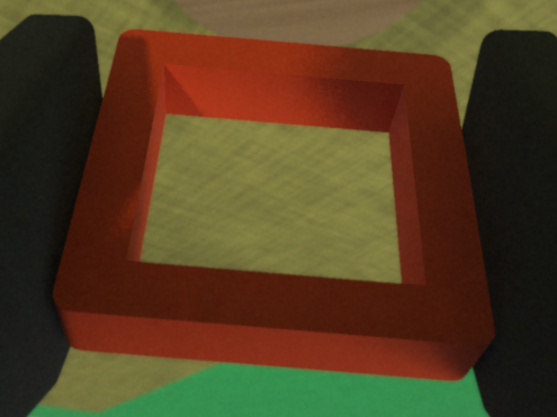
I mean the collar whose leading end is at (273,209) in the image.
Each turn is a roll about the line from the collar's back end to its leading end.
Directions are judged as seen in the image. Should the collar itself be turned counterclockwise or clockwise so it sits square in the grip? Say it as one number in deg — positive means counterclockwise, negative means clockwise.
0
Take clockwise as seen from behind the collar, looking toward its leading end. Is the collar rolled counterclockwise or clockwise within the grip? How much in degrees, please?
0°
